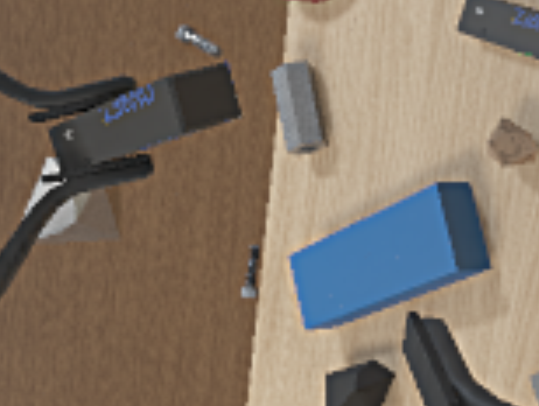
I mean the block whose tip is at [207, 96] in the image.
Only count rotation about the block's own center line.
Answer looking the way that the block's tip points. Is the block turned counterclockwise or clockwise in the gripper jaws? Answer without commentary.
Clockwise

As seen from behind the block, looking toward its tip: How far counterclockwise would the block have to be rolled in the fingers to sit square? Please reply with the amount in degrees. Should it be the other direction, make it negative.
7
